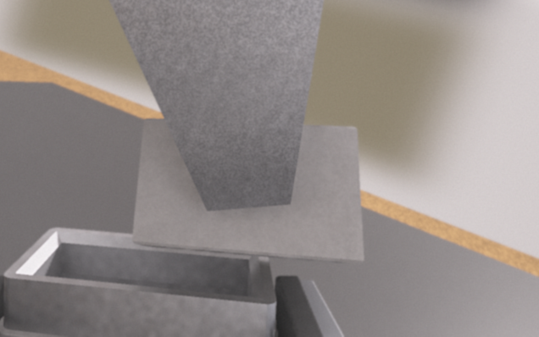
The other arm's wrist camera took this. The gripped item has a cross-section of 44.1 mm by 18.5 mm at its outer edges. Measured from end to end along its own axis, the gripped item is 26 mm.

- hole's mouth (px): (145, 259)
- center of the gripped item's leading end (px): (242, 254)
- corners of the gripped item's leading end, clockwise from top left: (134, 243), (360, 263), (341, 263), (149, 246)
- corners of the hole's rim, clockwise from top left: (61, 234), (249, 251), (253, 292), (28, 269)
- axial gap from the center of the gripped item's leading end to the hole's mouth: 3.9 mm
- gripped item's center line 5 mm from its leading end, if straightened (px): (243, 230)
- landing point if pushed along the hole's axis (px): (242, 272)

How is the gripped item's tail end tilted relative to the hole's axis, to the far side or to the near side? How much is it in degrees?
23 deg to the far side

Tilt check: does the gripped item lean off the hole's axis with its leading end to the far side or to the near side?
near side

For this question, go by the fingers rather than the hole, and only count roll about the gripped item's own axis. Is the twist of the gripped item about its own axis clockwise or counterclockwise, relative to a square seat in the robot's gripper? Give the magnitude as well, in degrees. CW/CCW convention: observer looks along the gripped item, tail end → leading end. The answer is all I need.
0 deg

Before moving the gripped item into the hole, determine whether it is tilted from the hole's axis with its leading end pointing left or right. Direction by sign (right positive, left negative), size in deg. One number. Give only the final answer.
-1

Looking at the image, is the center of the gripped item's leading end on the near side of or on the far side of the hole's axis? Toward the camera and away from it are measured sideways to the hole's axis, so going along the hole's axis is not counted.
near side

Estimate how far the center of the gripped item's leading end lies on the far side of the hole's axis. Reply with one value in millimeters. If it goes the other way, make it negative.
-2.9

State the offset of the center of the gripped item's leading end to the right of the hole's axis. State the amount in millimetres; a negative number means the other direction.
20.7

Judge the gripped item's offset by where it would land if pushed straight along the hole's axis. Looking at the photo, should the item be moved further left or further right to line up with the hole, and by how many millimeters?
Further left, 20.7 mm

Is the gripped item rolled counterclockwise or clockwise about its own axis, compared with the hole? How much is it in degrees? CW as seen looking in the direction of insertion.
1 deg clockwise

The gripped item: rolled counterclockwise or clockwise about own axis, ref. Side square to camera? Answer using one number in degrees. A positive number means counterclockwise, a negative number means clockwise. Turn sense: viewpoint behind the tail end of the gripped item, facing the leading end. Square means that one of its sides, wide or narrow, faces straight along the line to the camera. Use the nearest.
1
